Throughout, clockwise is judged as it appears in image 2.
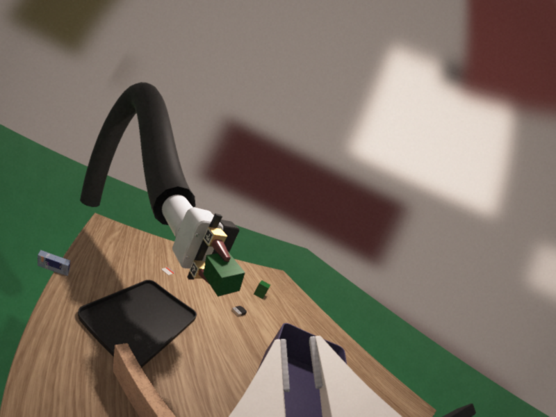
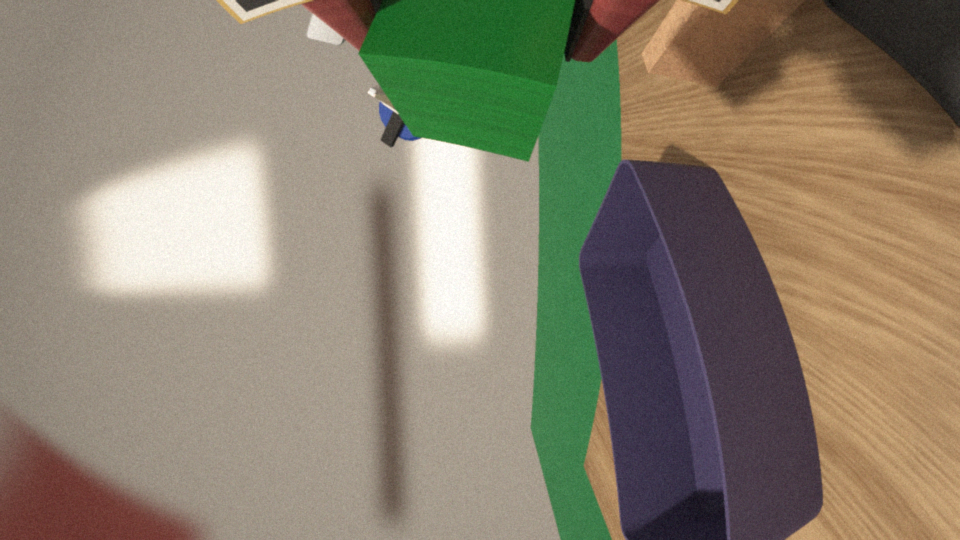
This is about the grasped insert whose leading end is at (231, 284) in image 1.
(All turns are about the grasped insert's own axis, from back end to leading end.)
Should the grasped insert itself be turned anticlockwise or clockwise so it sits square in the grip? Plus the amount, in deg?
15° anticlockwise
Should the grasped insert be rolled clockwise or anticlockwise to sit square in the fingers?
anticlockwise
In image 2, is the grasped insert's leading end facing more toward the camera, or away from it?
away
